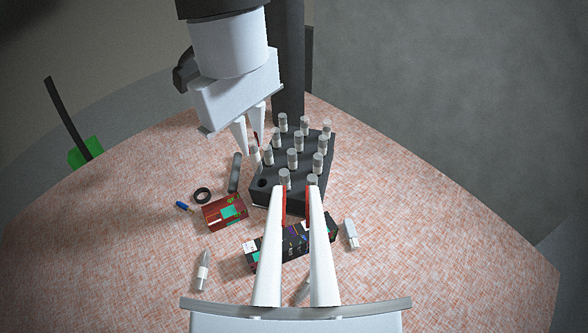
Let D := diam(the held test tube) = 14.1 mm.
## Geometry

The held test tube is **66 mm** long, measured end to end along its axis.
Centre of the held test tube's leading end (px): [259, 174]
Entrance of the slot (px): [261, 182]
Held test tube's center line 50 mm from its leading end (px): [252, 149]
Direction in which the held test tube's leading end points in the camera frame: [0.03, 0.63, 0.78]
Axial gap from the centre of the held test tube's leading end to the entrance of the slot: 20 mm
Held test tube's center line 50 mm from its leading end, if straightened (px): [252, 149]
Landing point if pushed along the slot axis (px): [261, 182]
